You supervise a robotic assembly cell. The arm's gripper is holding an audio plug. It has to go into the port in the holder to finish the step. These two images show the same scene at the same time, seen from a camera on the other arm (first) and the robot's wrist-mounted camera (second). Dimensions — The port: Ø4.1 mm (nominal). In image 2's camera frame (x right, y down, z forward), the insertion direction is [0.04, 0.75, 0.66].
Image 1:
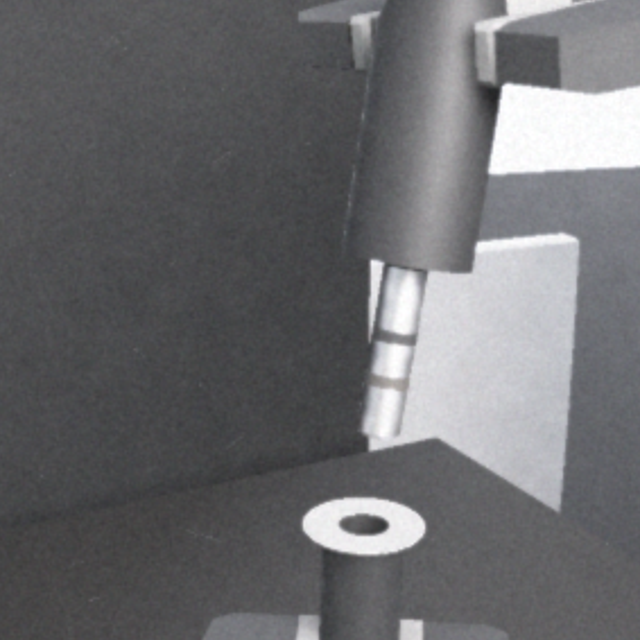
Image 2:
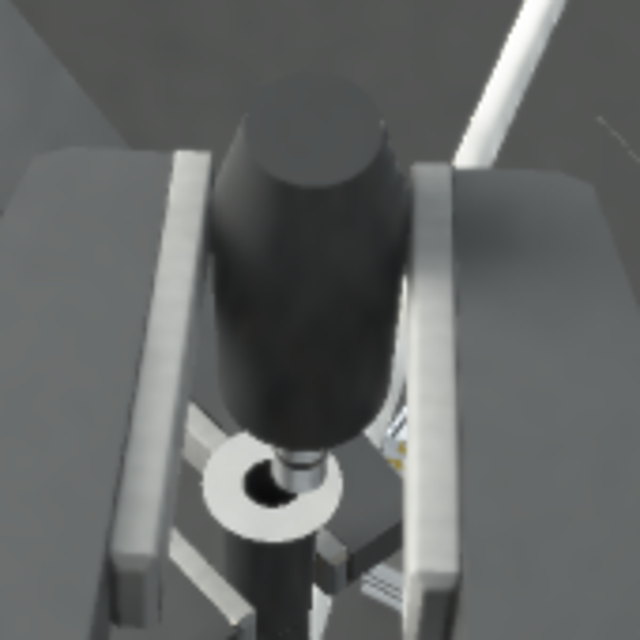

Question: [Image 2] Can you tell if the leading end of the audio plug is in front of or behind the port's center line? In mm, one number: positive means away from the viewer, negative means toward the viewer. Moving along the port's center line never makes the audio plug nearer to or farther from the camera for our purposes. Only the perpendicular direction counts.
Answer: -3.2
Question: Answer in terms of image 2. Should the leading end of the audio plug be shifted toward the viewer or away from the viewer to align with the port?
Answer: Away
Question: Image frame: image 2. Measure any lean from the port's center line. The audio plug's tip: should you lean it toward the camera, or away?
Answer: toward
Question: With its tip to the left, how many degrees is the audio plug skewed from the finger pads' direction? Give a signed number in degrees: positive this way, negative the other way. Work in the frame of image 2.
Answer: 0
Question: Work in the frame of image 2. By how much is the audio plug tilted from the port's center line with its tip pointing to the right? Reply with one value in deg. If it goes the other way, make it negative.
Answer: 0
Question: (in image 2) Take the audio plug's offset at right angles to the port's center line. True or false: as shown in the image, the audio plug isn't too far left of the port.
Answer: True
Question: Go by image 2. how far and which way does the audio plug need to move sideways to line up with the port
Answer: 1.8 mm left
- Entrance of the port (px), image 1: (363, 525)
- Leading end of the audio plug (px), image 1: (377, 436)
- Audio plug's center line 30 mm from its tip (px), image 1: (440, 53)
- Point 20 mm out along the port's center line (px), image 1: (372, 273)
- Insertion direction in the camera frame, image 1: [-0.01, 0.90, 0.43]
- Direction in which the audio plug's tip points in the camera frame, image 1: [-0.14, 0.94, 0.32]
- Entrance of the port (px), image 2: (272, 483)
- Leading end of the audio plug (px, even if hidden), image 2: (300, 472)
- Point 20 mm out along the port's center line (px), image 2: (278, 294)
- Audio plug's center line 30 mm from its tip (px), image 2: (309, 228)
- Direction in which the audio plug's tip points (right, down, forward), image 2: [0.06, 0.62, 0.79]
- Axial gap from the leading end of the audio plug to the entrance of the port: 6.0 mm
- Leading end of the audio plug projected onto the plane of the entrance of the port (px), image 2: (297, 523)
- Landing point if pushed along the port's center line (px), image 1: (374, 505)
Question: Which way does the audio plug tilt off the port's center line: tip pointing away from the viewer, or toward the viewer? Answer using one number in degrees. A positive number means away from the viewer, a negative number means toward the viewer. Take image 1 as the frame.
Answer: -8
